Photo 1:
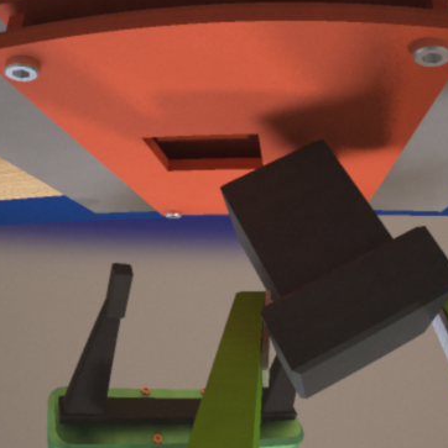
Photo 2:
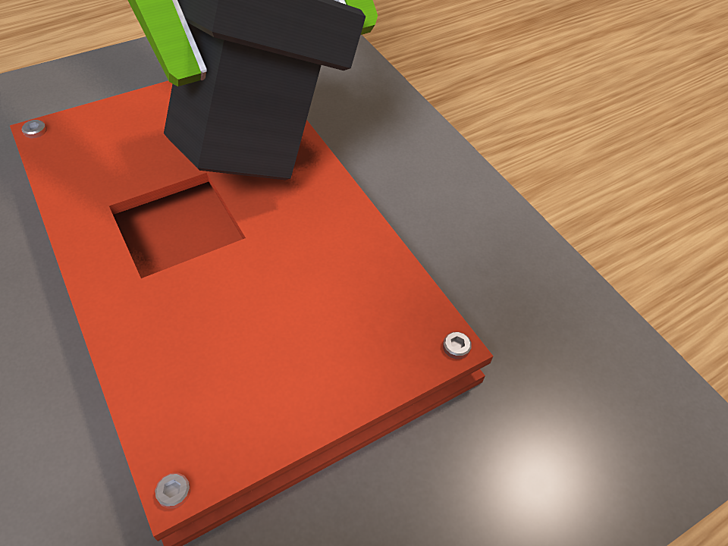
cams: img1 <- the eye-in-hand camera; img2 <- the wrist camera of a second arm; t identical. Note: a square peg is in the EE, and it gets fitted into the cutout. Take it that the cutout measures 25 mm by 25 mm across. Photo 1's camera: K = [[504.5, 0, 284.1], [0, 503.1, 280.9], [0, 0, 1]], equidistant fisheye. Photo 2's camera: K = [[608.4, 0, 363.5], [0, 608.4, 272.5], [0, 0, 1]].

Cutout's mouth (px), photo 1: (207, 154)
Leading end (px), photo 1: (275, 189)
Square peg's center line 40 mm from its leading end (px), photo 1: (371, 346)
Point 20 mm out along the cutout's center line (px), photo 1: (205, 238)
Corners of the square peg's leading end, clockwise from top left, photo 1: (222, 185), (317, 140), (318, 193), (238, 233)
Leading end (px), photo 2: (226, 159)
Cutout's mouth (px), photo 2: (176, 221)
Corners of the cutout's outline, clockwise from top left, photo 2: (108, 205), (206, 172), (245, 238), (141, 278)
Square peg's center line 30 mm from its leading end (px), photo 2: (255, 29)
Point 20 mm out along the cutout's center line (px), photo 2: (156, 158)
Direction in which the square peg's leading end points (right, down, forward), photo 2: [-0.30, 0.88, 0.37]
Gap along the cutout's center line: 9.9 mm
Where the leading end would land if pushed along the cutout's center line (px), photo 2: (231, 188)
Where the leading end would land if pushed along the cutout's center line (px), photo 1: (275, 147)
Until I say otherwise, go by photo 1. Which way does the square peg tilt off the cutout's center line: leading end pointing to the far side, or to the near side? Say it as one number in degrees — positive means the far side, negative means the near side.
+21
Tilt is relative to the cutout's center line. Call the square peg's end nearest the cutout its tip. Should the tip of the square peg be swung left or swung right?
It should be swung right.
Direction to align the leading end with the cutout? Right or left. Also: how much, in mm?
Left, 15.4 mm
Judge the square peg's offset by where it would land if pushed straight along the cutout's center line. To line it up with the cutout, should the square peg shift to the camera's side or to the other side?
the other side
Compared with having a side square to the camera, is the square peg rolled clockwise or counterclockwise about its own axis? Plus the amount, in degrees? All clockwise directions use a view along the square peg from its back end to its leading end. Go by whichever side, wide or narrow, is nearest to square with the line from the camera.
Clockwise, 12°
